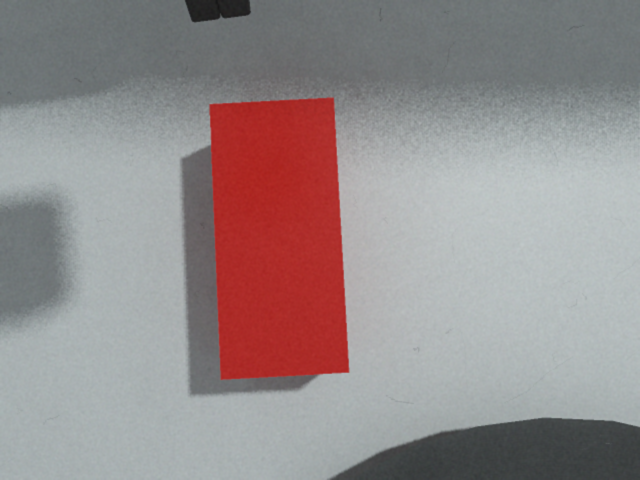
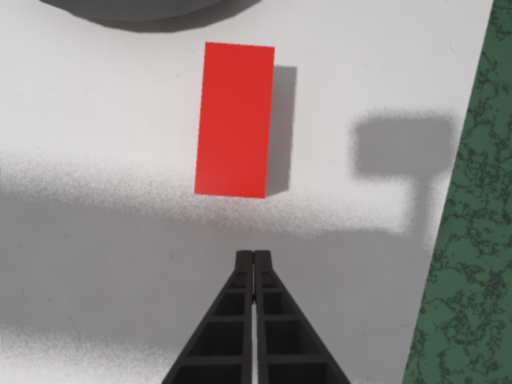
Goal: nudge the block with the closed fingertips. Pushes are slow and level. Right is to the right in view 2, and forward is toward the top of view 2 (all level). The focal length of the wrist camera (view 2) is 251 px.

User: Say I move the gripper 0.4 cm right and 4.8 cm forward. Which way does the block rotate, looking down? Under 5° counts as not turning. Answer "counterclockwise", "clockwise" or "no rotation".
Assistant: counterclockwise

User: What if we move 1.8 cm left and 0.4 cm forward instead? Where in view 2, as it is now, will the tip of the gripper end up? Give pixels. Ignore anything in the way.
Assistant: [222, 251]
